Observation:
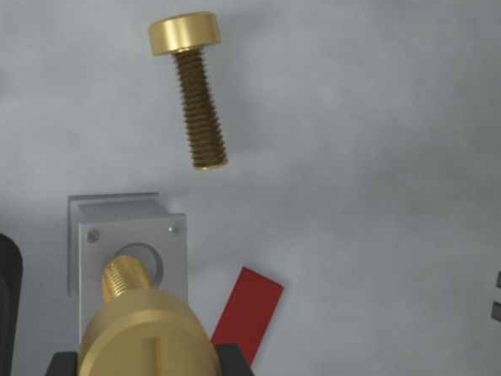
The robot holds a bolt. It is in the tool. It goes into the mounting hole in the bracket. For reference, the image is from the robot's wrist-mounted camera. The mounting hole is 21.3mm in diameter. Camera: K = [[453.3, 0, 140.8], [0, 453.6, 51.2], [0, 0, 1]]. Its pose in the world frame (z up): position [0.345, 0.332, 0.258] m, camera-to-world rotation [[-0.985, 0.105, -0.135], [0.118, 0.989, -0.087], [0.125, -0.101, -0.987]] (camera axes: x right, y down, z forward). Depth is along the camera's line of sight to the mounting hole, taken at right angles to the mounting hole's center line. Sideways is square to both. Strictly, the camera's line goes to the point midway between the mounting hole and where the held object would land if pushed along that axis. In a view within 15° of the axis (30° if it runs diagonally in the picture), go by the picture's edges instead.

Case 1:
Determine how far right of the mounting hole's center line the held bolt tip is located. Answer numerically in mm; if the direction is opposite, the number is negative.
-5.2
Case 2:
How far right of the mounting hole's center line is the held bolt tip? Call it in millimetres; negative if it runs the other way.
-5.2
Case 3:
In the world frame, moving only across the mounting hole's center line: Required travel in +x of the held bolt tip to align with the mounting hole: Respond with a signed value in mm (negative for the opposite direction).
-5.7
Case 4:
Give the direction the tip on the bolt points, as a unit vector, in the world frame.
[0.00, 0.03, -1.00]
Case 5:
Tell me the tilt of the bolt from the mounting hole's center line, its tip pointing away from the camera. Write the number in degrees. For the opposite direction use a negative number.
5
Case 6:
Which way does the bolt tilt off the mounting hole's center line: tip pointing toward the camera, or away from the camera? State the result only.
away
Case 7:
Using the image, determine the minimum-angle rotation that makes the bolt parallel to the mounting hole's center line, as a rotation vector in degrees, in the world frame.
[-2, -6, 0]
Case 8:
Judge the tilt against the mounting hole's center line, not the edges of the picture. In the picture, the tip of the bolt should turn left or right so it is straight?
left
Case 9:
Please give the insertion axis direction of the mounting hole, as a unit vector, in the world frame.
[0.11, -0.01, -0.99]
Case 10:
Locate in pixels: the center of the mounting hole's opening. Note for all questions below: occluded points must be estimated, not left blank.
x=135, y=272
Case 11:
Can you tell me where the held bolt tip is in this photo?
x=125, y=278
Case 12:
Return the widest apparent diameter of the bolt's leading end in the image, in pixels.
45
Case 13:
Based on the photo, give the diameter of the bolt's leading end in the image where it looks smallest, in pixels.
42
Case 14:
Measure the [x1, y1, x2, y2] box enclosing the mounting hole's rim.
[112, 247, 159, 298]
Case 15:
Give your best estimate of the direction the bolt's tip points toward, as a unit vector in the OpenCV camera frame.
[-0.12, 0.13, 0.98]
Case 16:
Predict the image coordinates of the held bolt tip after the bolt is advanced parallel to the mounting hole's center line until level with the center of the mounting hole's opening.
x=123, y=274
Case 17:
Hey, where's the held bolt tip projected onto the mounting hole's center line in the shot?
x=138, y=276
